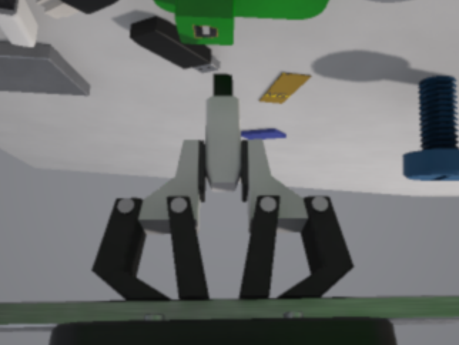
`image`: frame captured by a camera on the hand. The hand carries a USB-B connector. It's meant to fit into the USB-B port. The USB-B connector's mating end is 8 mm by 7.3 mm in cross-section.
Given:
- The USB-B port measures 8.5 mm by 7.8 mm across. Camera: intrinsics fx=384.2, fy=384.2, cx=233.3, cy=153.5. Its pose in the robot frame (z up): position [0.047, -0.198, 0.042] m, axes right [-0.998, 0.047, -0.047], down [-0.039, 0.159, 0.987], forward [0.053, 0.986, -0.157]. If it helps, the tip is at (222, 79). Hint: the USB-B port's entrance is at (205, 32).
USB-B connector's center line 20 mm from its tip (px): (223, 122)
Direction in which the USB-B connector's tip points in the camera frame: [-0.02, -0.86, 0.51]
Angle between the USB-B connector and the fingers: 0 degrees
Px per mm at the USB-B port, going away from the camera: 1.3
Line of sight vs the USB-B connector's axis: 49 degrees
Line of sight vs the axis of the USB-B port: 64 degrees
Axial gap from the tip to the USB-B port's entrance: 12.6 mm
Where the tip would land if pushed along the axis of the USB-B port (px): (224, 48)
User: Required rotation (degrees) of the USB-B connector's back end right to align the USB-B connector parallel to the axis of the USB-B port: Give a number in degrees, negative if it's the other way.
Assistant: -2
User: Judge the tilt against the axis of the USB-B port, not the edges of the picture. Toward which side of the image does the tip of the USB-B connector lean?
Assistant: Left
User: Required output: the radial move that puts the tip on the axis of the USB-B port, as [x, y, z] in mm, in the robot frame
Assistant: [5.7, -13.6, 0.0]
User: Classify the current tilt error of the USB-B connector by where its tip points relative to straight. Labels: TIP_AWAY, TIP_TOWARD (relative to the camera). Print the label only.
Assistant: TIP_AWAY
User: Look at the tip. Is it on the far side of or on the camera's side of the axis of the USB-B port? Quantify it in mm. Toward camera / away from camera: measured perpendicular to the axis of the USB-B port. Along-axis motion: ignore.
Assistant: 12.9 mm to the far side
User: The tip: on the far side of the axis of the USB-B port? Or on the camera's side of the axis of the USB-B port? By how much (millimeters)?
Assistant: 12.9 mm to the far side
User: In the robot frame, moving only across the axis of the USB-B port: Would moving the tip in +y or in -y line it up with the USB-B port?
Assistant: -y
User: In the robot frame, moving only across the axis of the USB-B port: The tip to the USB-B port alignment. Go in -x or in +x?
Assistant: +x
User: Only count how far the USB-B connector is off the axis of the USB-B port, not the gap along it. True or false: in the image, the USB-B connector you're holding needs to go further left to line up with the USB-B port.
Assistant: True
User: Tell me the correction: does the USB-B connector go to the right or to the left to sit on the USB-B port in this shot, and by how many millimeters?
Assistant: To the left, 7.3 millimeters
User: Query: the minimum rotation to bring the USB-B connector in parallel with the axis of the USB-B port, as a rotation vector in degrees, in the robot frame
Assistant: [-21, 5, 0]
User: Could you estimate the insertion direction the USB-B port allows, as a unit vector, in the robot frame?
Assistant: [0.00, 0.00, -1.00]
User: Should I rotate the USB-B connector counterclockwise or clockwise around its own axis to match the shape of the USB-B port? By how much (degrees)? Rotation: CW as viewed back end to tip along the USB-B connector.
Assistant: Can't tell exactly from this view: probably between 14 degrees clockwise and 18 degrees counterclockwise. A closer look or another angle would help.
